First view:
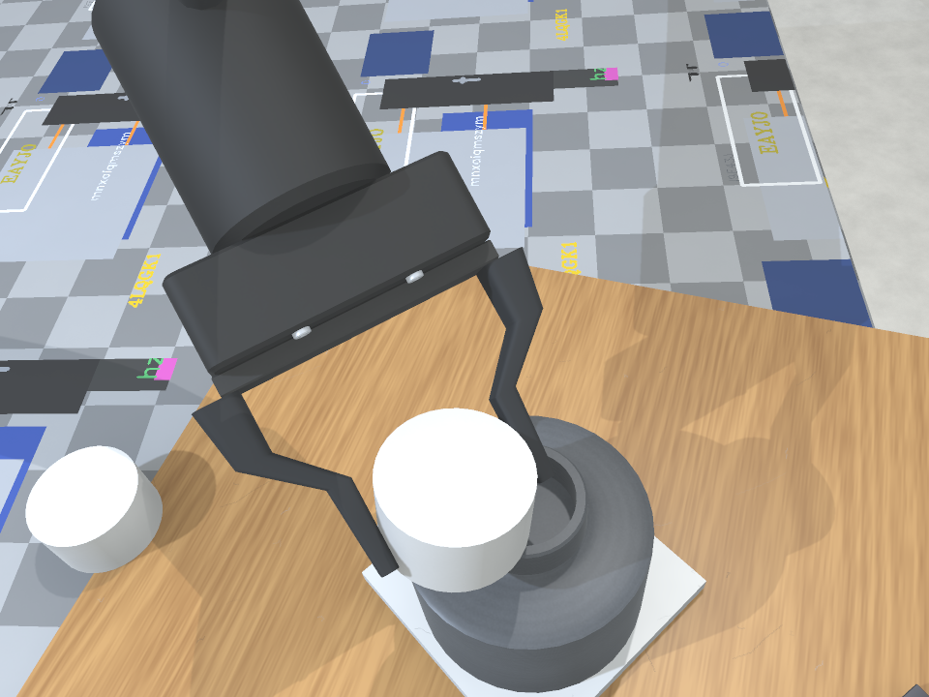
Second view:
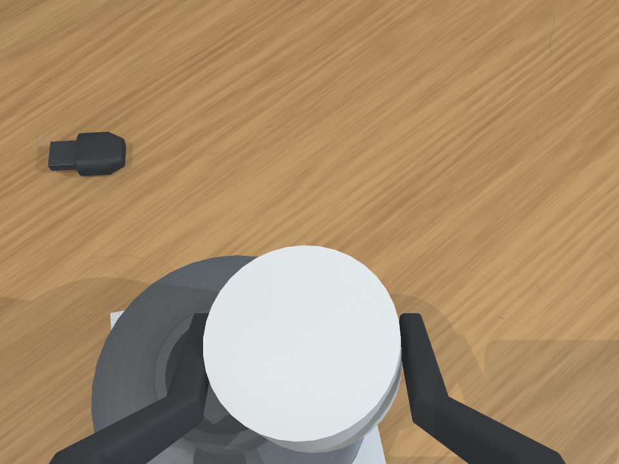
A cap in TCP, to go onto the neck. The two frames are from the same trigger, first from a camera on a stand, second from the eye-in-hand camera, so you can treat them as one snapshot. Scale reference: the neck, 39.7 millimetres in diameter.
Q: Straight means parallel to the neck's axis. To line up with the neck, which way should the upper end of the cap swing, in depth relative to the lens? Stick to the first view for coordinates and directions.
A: Toward the lens
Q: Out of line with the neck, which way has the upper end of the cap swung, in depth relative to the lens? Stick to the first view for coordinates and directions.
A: Away from the lens
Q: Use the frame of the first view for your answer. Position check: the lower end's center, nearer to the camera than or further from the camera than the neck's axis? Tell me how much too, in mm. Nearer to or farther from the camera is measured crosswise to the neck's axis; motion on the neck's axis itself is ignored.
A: 10 mm nearer
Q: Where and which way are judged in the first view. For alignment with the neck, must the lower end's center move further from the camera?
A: Yes
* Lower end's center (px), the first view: (453, 521)
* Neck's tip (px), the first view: (523, 496)
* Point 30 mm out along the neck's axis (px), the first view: (519, 446)
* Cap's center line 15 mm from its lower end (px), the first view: (454, 493)
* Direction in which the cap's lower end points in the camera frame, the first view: [-0.02, 0.67, 0.74]
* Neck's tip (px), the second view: (225, 372)
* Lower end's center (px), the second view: (314, 362)
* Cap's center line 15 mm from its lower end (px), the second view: (306, 348)
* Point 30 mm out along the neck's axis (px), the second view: (210, 345)
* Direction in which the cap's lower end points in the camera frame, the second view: [0.14, 0.39, 0.91]
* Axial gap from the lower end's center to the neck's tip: 11 mm
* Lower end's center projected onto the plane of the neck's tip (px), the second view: (314, 371)
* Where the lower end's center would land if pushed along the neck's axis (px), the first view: (457, 537)
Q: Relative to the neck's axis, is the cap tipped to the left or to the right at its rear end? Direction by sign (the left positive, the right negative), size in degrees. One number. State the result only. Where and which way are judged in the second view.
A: +7.9
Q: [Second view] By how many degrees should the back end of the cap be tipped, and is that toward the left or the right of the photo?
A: 7.9°, toward the right.
